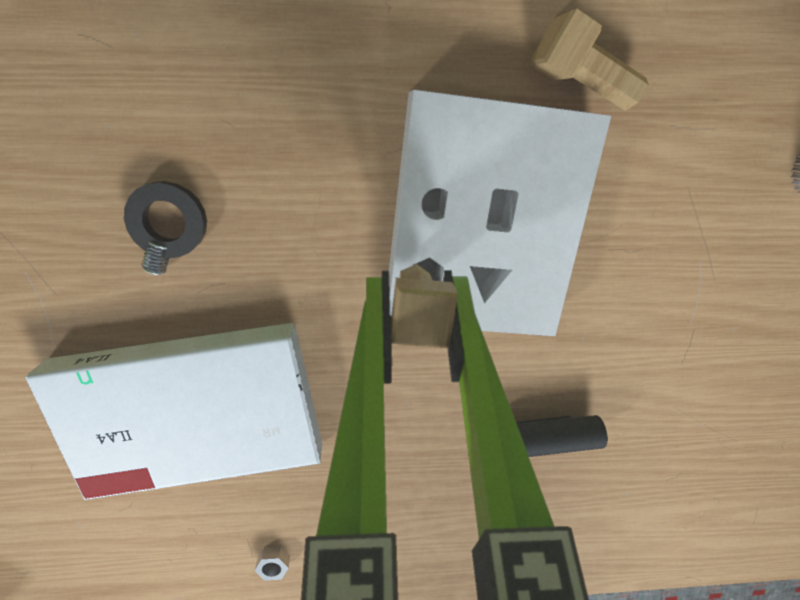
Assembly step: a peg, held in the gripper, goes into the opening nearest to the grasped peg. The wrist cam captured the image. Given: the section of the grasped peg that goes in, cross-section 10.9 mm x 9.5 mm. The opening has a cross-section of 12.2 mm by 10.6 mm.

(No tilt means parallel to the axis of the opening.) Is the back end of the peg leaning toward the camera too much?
Yes
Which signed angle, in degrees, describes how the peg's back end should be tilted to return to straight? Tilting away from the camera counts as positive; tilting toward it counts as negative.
+2°
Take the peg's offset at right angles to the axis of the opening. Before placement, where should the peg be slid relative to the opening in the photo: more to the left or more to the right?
It should be slid more to the right.
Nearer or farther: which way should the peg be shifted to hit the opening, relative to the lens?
Farther
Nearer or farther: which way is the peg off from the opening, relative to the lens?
Nearer
